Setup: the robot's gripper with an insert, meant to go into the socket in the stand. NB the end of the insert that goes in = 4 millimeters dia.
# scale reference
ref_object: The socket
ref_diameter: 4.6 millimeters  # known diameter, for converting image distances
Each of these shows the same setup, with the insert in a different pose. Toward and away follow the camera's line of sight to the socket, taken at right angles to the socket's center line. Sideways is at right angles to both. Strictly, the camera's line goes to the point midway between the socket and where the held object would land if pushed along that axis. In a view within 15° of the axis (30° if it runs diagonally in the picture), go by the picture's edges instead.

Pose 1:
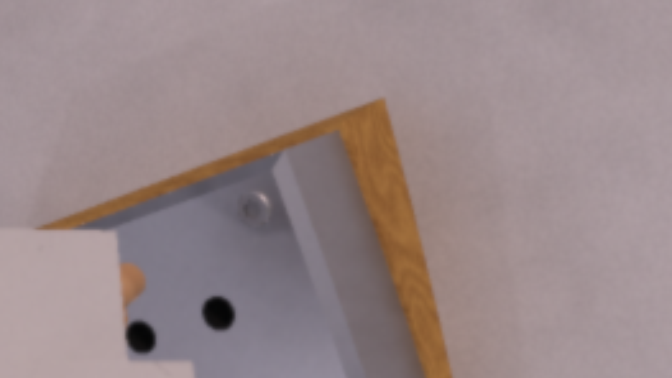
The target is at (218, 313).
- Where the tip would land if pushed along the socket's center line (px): (209, 241)
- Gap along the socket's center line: 22 mm

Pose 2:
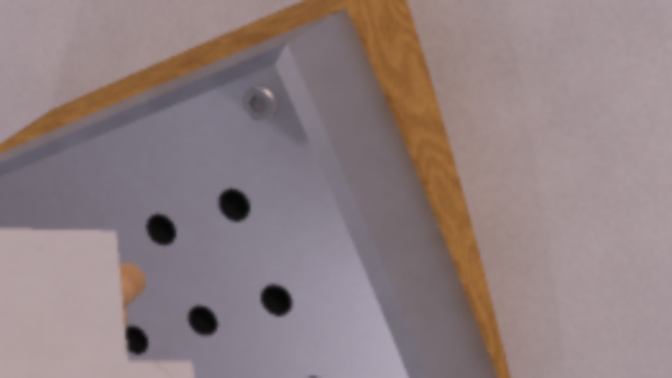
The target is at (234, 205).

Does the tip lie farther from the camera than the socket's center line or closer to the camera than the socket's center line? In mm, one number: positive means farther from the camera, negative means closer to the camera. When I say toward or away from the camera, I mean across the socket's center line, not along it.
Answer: -1
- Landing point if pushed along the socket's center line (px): (234, 196)
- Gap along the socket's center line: 28 mm

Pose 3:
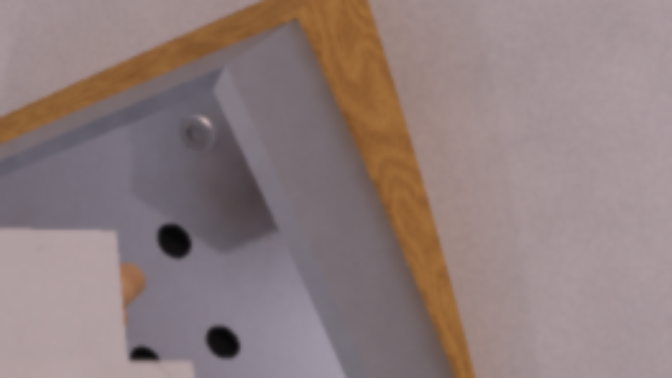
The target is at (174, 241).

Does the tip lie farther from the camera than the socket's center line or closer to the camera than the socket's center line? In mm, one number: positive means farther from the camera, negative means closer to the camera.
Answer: 0
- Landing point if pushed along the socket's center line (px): (174, 241)
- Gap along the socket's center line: 11 mm

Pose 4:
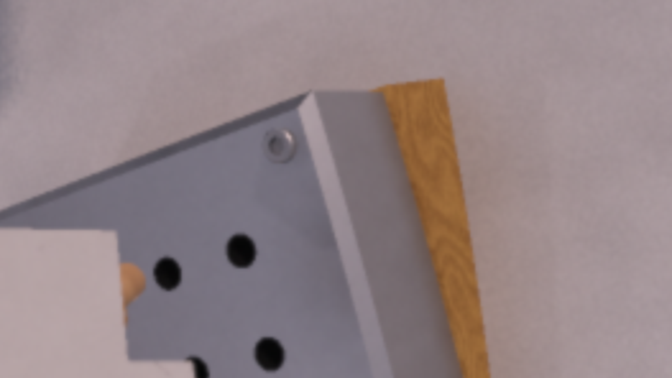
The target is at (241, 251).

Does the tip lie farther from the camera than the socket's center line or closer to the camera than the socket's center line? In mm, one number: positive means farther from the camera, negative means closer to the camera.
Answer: -1
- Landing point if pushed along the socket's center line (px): (251, 254)
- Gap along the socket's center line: 27 mm

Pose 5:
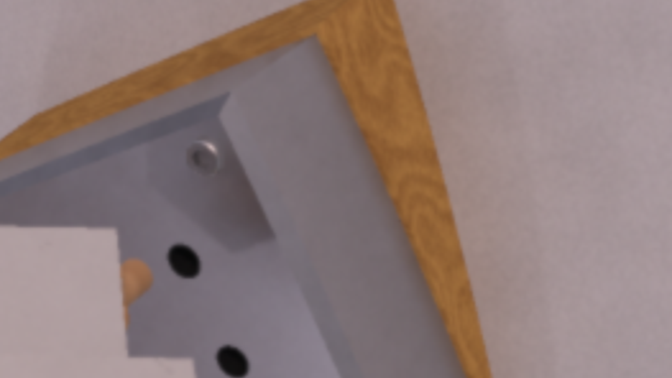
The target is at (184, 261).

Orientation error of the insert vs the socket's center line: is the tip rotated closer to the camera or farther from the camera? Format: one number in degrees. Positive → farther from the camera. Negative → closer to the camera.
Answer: 0

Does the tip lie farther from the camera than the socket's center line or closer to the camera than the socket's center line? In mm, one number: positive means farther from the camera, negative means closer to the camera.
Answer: -3
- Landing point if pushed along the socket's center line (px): (186, 234)
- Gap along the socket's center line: 11 mm

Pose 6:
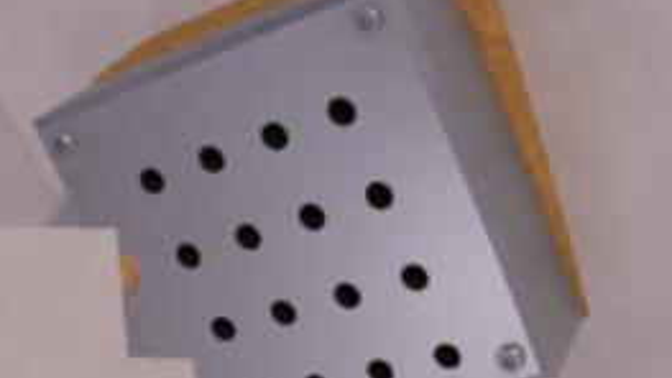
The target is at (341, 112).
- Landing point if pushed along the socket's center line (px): (316, 108)
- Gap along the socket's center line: 58 mm

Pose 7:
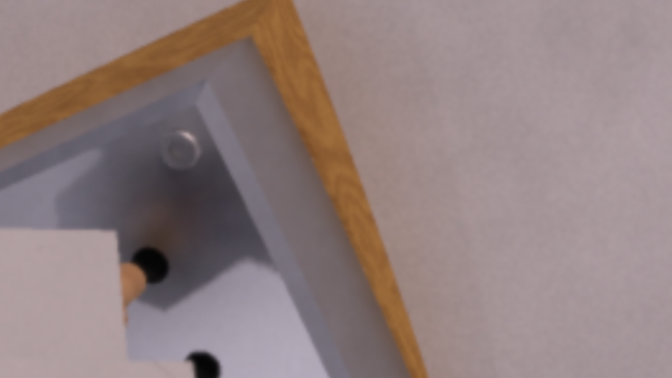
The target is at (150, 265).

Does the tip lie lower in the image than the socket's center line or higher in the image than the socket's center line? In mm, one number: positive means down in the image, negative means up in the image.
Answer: 0
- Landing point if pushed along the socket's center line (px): (140, 266)
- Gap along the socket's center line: 4 mm
